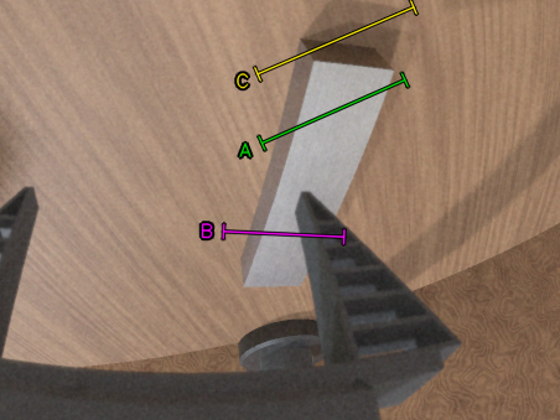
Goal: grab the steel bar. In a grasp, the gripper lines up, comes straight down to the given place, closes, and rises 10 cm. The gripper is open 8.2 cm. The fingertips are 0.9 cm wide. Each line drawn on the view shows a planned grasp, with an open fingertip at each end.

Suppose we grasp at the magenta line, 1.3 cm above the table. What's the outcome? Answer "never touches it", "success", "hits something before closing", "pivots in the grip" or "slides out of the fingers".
pivots in the grip
